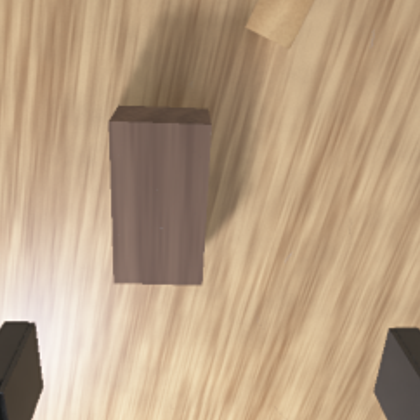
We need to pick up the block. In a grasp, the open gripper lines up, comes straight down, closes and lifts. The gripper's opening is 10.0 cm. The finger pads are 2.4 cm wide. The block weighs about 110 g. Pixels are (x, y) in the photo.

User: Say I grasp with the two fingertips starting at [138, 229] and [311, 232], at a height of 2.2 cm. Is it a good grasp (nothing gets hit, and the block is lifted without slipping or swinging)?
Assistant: No.
